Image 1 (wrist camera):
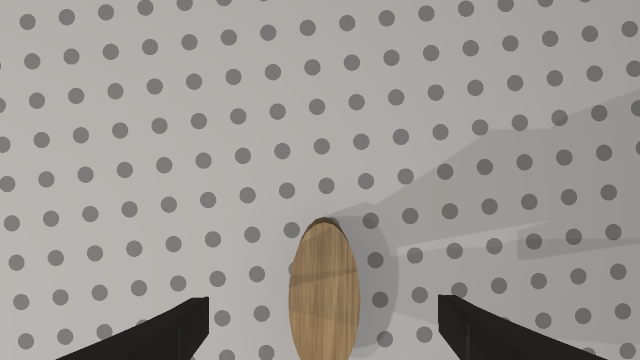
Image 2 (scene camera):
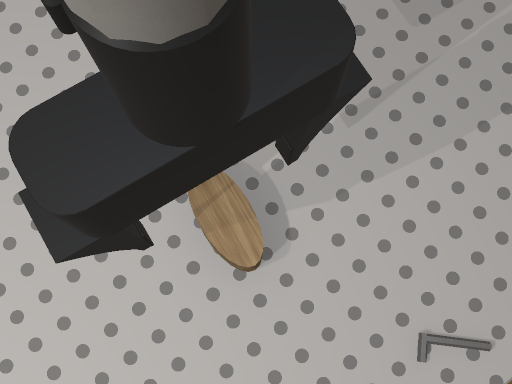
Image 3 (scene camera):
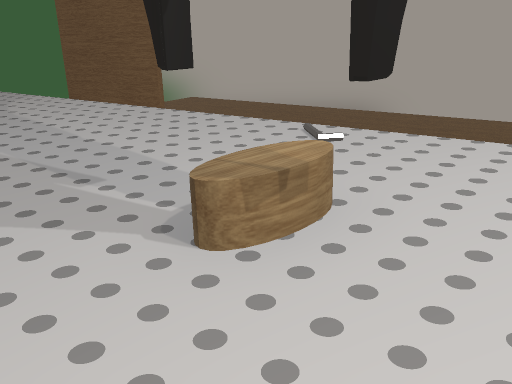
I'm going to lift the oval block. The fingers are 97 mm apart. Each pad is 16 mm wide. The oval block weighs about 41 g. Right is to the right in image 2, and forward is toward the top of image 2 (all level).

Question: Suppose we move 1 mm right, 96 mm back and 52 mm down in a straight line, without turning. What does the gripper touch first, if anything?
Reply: Nothing
